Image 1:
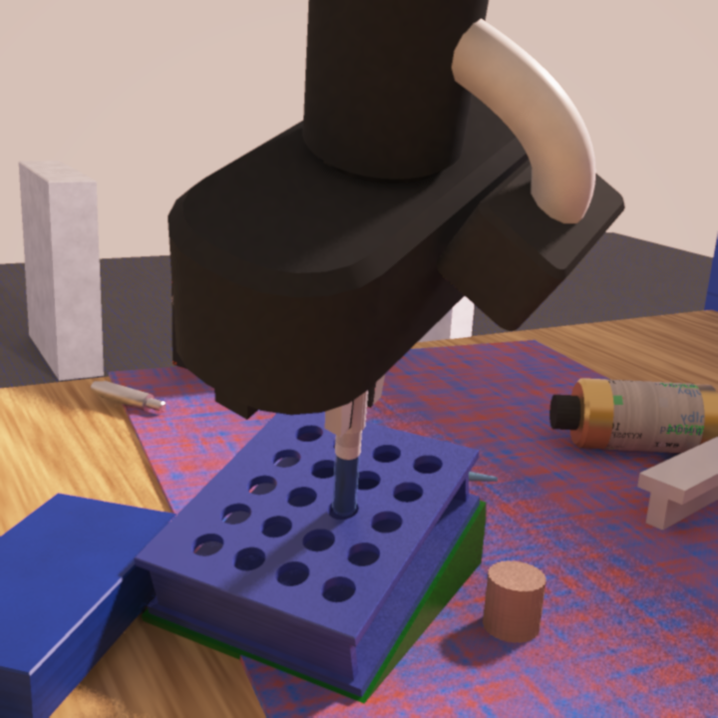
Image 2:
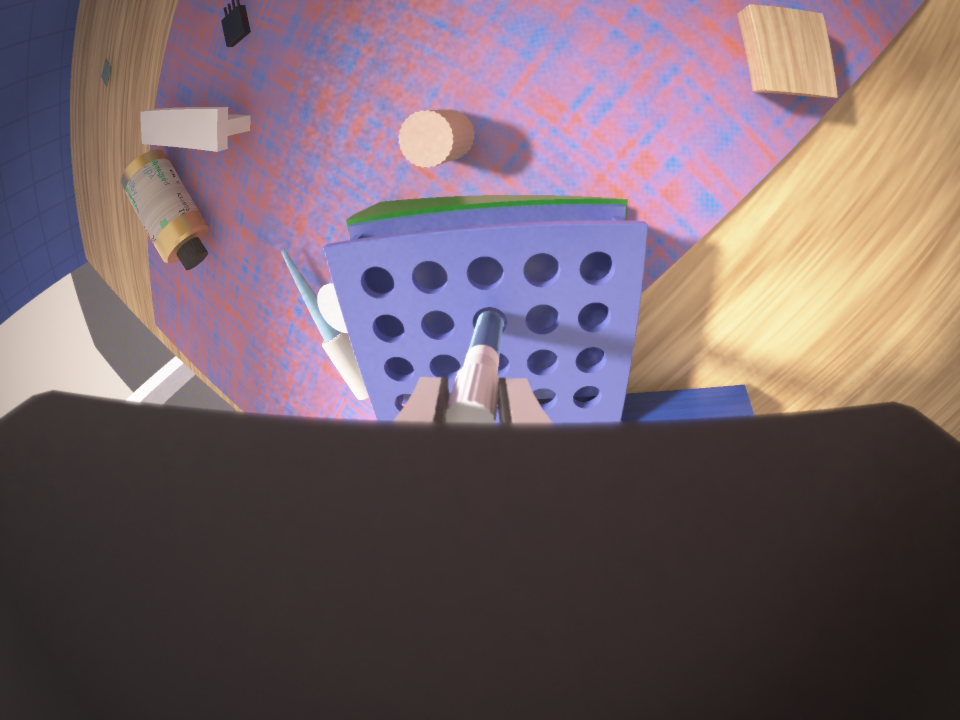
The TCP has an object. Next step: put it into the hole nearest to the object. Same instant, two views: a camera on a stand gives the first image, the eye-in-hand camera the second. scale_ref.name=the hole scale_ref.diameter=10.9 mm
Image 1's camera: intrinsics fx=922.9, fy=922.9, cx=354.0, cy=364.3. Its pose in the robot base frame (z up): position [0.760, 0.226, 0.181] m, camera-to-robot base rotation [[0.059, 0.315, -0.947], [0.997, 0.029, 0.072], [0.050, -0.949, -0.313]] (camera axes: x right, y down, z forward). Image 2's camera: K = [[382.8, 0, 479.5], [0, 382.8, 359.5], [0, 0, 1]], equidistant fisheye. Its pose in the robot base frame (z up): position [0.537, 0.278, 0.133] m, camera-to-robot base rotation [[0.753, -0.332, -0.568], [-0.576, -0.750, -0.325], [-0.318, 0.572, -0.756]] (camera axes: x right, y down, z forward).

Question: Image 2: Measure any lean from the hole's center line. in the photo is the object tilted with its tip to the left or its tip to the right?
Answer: right
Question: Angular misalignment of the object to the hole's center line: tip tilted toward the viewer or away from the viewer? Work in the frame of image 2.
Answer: Away
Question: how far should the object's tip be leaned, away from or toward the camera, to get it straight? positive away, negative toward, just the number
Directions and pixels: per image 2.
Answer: -7°
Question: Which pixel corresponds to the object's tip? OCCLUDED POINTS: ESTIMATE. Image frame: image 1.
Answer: (343, 508)
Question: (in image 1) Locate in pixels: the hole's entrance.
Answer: (343, 509)
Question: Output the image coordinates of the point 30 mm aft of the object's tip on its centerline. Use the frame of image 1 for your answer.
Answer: (348, 439)
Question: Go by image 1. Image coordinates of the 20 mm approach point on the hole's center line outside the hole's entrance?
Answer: (337, 463)
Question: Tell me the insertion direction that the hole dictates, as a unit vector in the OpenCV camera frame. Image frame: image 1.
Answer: [0.08, 0.84, 0.53]
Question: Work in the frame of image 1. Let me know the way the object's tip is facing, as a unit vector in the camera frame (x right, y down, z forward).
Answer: [-0.05, 0.83, 0.55]
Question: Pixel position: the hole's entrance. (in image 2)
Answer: (489, 322)
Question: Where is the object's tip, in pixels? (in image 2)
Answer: (490, 321)
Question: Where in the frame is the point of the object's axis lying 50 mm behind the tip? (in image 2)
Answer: (470, 419)
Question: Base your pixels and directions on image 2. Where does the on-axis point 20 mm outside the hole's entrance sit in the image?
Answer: (487, 359)
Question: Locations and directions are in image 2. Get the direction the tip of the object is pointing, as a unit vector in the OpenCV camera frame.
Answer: [0.11, -0.47, 0.87]
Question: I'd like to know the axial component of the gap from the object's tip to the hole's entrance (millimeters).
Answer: 0.7 mm
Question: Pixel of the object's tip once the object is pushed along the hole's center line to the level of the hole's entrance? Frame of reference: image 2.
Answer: (490, 320)
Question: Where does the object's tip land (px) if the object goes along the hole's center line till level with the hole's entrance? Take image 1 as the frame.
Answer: (344, 510)
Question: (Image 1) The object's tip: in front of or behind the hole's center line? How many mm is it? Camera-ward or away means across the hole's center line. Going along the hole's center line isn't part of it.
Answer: In front, 0.6 mm
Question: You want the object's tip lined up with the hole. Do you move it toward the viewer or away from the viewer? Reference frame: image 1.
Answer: Away
